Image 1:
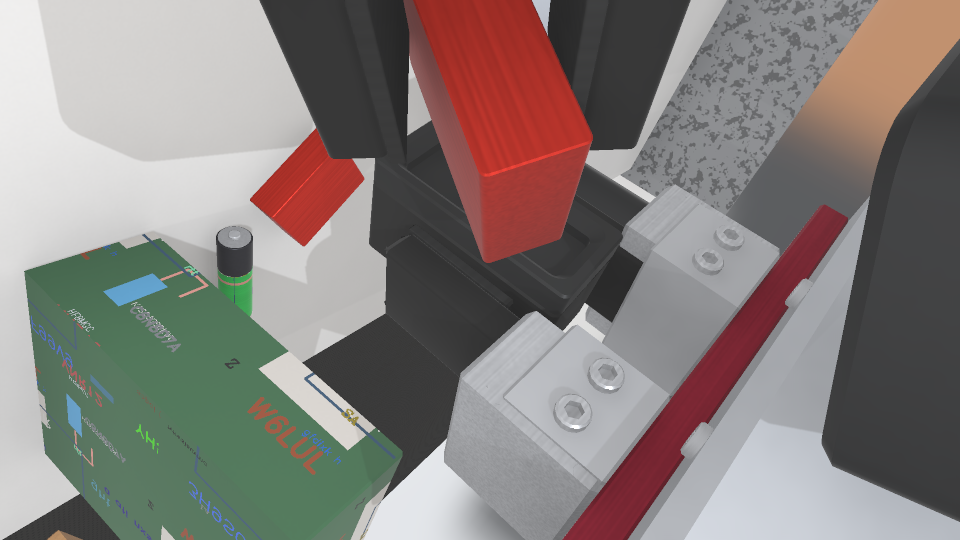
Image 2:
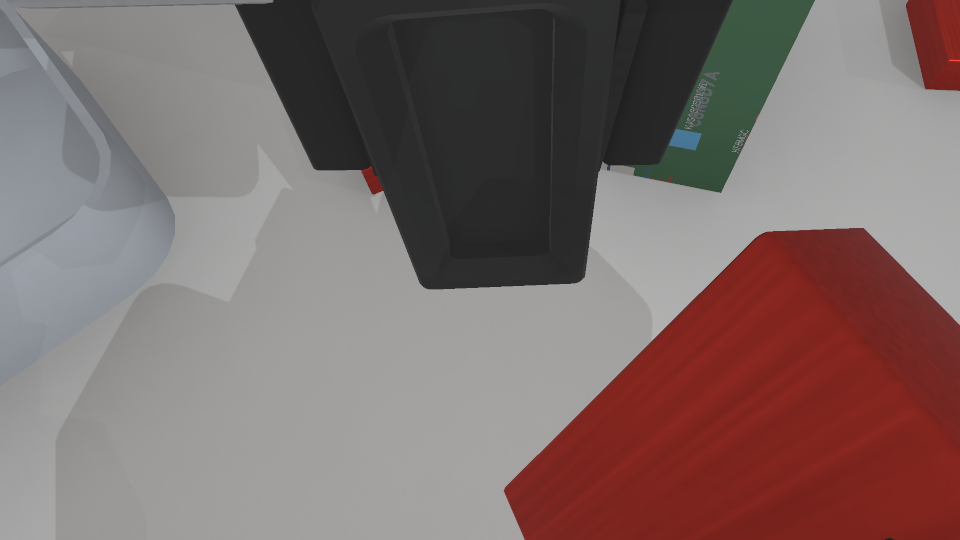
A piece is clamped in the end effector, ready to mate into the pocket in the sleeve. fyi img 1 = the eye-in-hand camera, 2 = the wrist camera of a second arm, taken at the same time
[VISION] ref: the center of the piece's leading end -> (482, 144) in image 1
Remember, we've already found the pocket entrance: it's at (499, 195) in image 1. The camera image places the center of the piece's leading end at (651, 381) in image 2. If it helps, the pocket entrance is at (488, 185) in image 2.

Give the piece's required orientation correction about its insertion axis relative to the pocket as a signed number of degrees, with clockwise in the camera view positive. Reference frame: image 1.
-31°
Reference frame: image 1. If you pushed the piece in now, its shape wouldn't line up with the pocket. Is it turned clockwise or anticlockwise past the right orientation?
It's turned clockwise past it.
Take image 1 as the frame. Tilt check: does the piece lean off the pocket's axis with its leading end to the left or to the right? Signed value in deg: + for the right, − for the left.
7
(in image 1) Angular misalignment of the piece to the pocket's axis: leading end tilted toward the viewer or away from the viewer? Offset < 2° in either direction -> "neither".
away
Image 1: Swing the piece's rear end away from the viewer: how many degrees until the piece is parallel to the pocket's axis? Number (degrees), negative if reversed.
22
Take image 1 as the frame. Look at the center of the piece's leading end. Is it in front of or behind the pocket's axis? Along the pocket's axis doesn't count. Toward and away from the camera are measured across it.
in front
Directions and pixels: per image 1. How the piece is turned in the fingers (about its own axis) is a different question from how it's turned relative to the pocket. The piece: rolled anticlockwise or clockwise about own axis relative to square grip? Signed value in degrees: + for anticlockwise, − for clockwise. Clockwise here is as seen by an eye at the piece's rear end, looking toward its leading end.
18
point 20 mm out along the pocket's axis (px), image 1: (529, 99)
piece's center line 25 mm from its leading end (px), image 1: (478, 16)
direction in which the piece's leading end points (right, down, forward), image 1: [0.02, 0.29, 0.96]
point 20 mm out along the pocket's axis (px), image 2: (490, 406)
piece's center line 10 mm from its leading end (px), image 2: (735, 516)
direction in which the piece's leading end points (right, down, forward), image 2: [-0.39, -0.76, 0.52]
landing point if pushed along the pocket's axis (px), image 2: (621, 173)
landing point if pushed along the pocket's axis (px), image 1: (459, 233)
